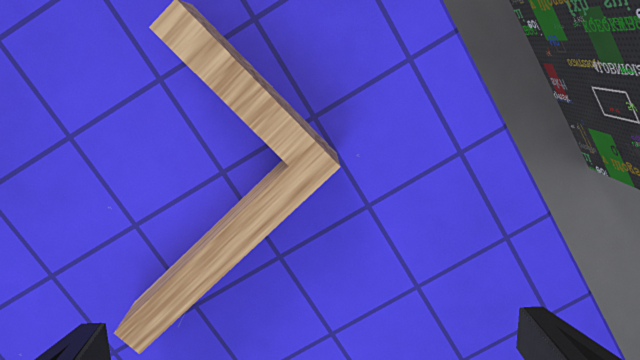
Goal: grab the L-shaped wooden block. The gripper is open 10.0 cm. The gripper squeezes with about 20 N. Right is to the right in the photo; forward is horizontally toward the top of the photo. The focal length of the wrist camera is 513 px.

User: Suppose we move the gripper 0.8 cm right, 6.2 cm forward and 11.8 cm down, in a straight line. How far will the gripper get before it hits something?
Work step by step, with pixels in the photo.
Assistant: Path of the gripper's tip: [314, 335] to [327, 61]
Height above the table: 13.2 cm to 1.4 cm
After 11.6 cm, a finger hits the L-shaped wooden block at [202, 73].
Answer: About 11.6 cm

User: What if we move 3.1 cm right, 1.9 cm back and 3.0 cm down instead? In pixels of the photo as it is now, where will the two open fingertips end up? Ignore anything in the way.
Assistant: [251, 342] and [569, 330]

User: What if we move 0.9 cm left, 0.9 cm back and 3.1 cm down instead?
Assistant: [120, 313] and [446, 301]

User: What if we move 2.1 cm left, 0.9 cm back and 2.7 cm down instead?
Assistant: [75, 320] and [409, 308]

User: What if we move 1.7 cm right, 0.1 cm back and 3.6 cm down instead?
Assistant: [208, 280] and [526, 269]

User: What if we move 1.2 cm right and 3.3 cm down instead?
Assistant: [188, 281] and [513, 270]

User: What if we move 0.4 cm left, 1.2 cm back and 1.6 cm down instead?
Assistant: [121, 350] and [478, 336]

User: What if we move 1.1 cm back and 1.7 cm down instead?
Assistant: [135, 343] and [489, 329]
